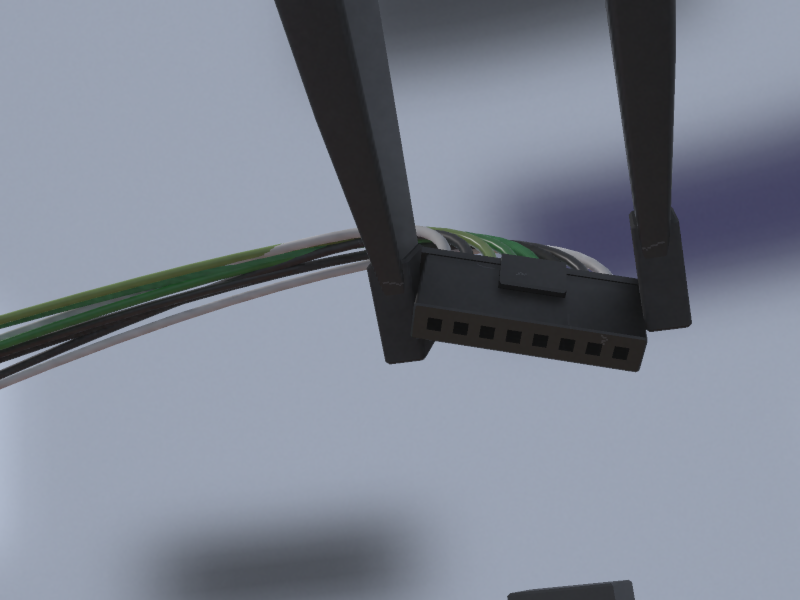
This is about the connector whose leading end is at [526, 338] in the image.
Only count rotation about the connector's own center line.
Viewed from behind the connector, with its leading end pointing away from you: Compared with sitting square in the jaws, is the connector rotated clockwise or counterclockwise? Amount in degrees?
19.2 deg counterclockwise
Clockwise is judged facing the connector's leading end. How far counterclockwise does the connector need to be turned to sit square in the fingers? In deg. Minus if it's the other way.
19.2
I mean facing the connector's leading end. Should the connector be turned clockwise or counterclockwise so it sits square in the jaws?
Counterclockwise
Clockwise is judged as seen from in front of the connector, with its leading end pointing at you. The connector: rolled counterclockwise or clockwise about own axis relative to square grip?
Clockwise
